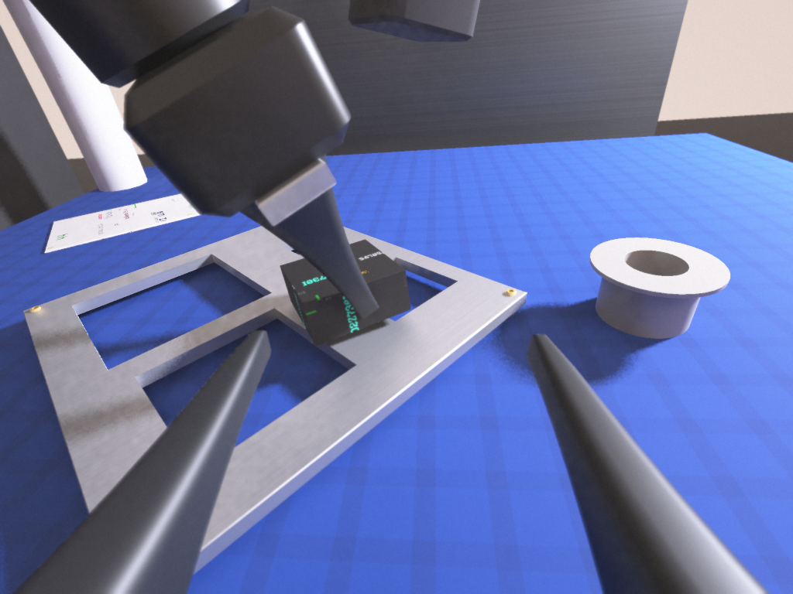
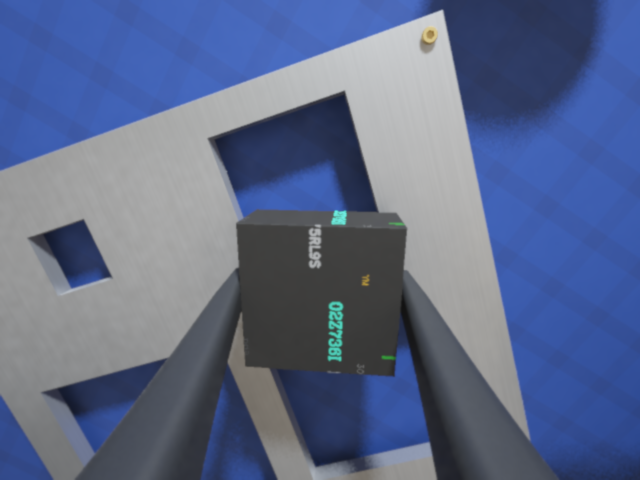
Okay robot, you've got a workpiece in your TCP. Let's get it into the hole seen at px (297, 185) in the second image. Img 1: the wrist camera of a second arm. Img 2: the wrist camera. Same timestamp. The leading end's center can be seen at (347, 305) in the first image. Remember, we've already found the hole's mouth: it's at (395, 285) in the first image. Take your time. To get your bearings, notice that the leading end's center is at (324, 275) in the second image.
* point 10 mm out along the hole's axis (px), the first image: (394, 268)
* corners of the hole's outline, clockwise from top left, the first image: (334, 288), (396, 257), (458, 281), (395, 321)
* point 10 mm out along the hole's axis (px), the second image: (294, 188)
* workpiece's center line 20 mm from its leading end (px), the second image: (319, 302)
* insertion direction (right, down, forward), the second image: [0.04, -0.24, 0.97]
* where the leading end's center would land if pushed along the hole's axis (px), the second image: (324, 272)
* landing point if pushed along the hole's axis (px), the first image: (348, 311)
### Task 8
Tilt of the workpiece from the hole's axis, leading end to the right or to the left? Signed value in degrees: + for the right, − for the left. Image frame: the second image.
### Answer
3.1
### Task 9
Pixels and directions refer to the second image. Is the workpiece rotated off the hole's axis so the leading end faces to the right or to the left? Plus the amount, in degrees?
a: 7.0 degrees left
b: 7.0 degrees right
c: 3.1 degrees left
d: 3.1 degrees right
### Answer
d
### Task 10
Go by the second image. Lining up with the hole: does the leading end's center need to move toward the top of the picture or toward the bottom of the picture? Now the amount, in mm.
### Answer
up, 30.3 mm
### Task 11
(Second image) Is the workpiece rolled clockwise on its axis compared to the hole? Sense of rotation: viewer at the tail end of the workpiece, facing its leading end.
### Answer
yes
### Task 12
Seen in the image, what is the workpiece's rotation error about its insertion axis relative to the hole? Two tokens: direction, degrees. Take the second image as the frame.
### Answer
clockwise 18.2
